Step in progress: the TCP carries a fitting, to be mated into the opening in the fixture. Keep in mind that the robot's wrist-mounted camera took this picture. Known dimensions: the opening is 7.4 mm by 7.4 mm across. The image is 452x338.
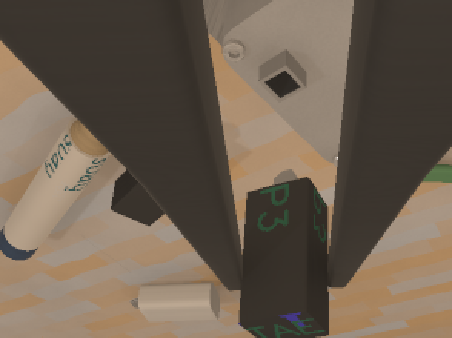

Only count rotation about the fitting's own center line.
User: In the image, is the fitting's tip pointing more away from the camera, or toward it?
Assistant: away

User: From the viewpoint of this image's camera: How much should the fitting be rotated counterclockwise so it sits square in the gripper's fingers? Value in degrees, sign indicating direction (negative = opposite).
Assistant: -23

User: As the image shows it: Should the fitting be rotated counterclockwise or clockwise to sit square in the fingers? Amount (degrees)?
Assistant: clockwise, 23°
